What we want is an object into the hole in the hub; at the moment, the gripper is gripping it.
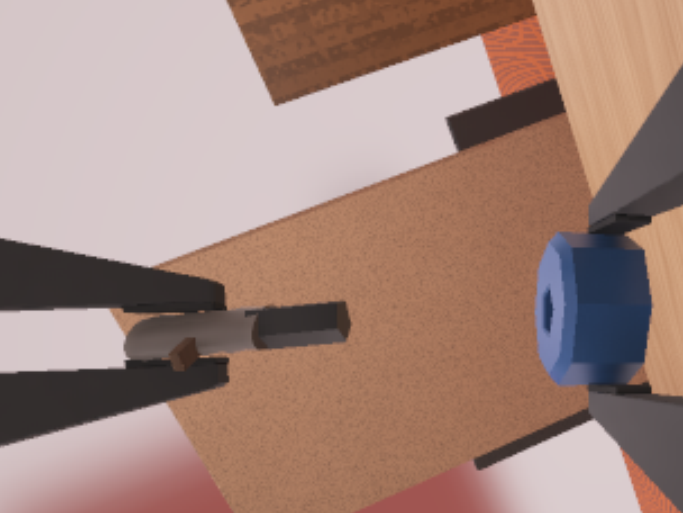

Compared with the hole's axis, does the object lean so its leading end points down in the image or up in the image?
up

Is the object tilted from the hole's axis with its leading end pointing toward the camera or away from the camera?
toward

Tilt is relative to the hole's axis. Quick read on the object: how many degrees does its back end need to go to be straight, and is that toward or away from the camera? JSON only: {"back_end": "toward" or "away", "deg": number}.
{"back_end": "toward", "deg": 19}

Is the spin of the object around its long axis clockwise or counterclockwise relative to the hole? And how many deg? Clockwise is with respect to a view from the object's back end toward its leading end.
clockwise, 25 degrees

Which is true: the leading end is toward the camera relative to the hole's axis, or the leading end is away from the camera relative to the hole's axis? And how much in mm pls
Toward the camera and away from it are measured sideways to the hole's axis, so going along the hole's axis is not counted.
Unclear from this view: somewhere between 4.0 mm toward and 7.0 mm away. I'd look again from closer, or from another side.

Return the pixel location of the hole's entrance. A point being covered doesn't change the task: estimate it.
x=546, y=311

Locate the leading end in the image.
x=343, y=319

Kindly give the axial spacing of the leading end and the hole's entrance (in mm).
44.7 mm

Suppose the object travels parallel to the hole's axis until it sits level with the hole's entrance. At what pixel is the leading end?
x=543, y=322
